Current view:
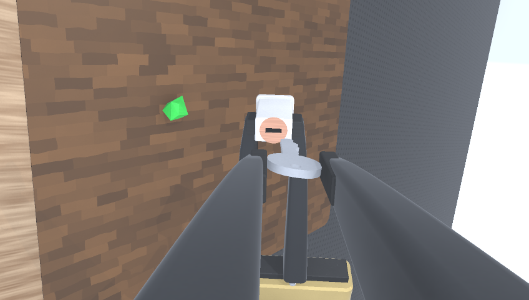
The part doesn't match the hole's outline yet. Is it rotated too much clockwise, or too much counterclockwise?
It's rotated too much clockwise.
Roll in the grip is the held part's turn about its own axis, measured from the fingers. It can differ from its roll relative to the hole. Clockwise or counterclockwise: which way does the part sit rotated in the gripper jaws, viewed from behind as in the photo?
Clockwise
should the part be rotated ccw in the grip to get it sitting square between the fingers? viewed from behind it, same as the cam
yes
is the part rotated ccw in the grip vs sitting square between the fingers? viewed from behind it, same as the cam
no
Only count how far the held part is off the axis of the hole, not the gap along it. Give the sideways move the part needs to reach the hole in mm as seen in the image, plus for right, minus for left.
-7.2 mm
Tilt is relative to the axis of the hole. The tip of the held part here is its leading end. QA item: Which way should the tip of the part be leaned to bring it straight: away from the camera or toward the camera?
The tip should be leaned 10° toward the camera.
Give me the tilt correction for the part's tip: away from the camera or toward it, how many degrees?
Toward the camera, 10°
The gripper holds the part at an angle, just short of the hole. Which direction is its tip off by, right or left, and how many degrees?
Left, 2 degrees
